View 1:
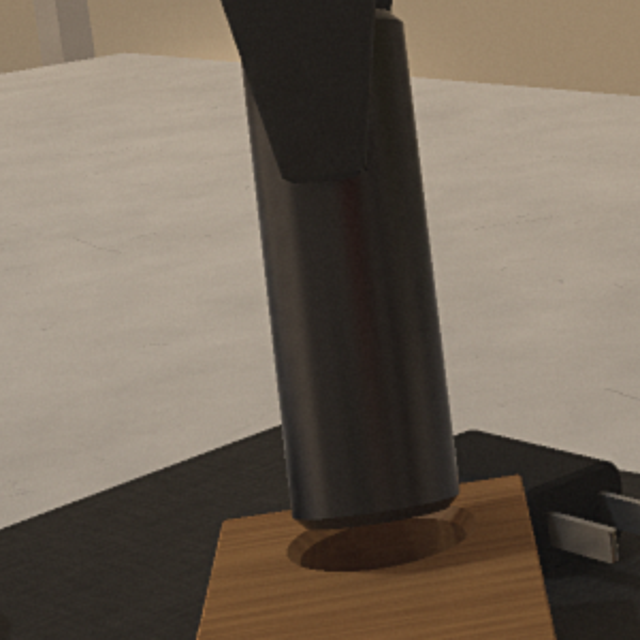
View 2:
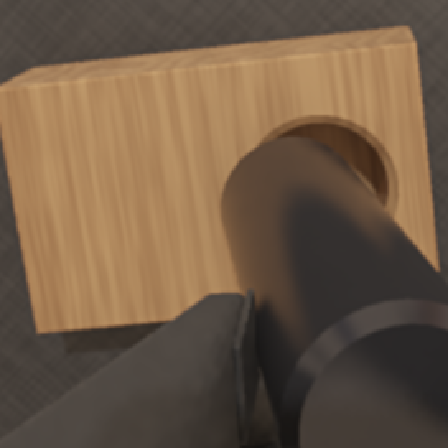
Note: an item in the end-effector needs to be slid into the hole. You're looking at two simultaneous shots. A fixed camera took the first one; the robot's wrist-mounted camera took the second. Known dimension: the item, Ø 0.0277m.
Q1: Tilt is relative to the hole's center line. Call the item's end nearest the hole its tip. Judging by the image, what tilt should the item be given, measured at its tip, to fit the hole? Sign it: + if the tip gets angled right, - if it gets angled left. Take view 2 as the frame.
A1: 12°

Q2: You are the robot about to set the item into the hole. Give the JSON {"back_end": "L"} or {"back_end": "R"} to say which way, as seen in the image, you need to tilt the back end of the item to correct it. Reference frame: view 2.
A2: {"back_end": "L"}

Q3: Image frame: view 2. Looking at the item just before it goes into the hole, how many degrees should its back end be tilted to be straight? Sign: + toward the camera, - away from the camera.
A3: -3°

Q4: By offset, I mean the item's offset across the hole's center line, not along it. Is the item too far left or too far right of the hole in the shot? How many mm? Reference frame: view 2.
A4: Left, 5.8 mm

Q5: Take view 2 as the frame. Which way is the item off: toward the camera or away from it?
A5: Away from the camera, 1.5 mm.

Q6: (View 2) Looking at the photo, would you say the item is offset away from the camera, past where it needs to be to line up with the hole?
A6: Yes
